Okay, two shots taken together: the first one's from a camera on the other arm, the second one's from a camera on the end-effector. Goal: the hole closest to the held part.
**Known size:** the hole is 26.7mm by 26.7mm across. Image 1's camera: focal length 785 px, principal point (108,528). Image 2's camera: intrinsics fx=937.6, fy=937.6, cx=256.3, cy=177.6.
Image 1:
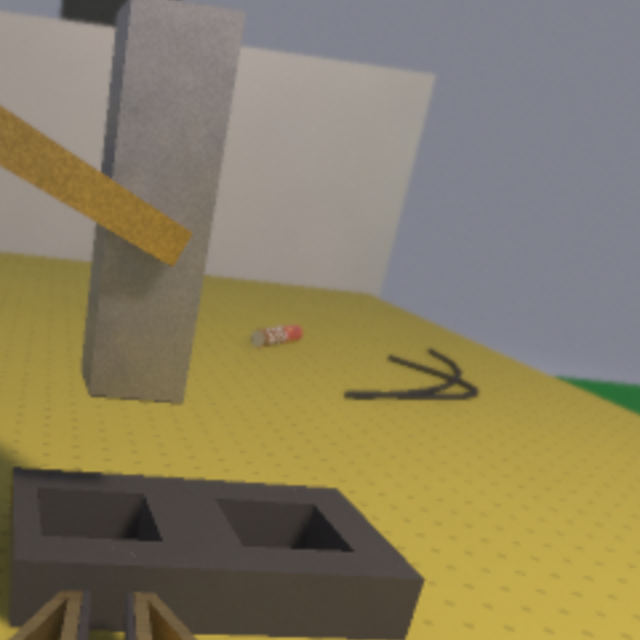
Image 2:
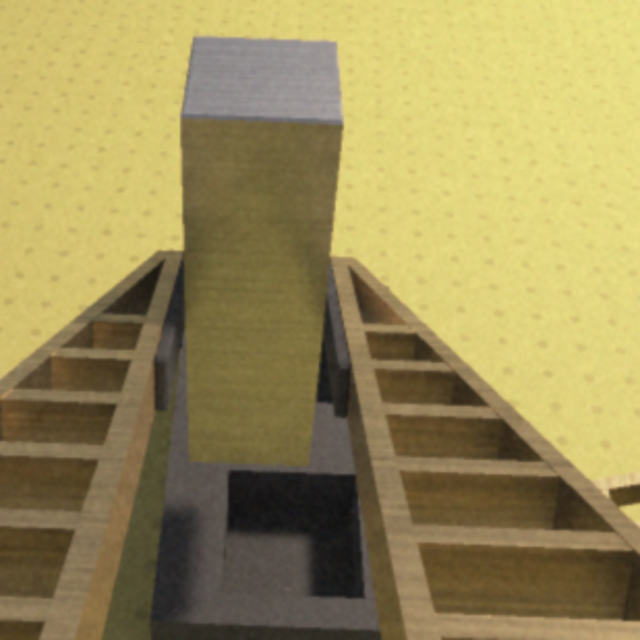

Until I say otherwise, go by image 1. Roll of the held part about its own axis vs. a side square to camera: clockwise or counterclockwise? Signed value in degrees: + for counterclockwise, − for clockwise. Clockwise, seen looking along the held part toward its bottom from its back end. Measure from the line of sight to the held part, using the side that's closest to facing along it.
10
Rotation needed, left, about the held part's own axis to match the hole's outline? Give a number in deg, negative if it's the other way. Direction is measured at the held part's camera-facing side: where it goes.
0
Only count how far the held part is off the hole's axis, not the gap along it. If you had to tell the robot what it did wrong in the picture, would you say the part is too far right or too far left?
I'd say it's too far right.
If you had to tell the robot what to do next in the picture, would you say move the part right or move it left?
I'd say move it left.
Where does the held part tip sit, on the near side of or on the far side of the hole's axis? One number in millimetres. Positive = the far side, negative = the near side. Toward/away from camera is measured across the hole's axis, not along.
9.9
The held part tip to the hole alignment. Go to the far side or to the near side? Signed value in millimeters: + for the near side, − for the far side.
9.9
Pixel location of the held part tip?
(129,387)
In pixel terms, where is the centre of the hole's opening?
(96,513)
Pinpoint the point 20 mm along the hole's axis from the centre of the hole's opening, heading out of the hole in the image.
(106,431)
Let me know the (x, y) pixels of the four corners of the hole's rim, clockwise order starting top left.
(37,487), (143,493), (163,541), (41,535)
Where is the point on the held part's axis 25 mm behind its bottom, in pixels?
(144,274)
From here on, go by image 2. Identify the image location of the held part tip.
(250,417)
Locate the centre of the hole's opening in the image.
(292,530)
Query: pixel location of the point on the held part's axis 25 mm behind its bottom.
(254,322)
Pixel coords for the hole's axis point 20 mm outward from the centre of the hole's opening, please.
(298,469)
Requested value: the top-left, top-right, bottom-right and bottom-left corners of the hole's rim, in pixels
(228,469), (356,474), (365,598), (221,593)
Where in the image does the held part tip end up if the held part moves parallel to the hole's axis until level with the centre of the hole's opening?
(247,503)
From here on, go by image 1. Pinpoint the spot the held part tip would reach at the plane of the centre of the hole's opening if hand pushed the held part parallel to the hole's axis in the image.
(115,498)
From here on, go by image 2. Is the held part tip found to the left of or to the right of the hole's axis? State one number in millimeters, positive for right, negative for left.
-9.4
